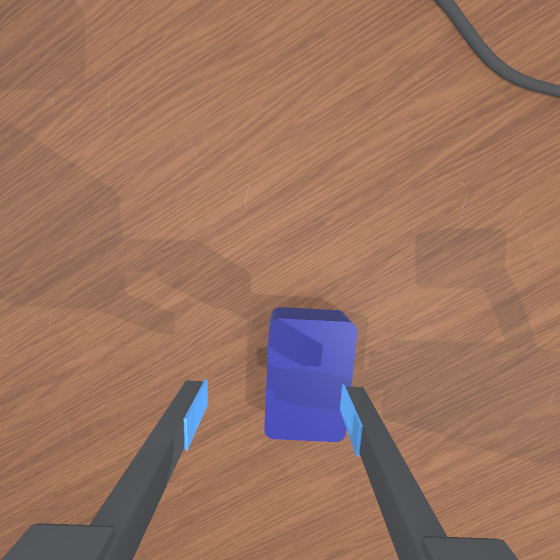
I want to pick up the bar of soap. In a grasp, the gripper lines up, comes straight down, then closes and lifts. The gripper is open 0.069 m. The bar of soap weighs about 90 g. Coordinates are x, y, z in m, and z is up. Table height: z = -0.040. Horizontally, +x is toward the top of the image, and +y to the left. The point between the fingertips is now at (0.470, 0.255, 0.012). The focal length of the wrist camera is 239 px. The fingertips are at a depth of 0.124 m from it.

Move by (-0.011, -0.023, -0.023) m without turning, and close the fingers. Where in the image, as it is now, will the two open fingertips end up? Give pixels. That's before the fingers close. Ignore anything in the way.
(257, 384) and (368, 388)

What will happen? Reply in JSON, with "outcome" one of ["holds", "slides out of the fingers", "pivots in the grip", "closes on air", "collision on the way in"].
{"outcome": "closes on air"}
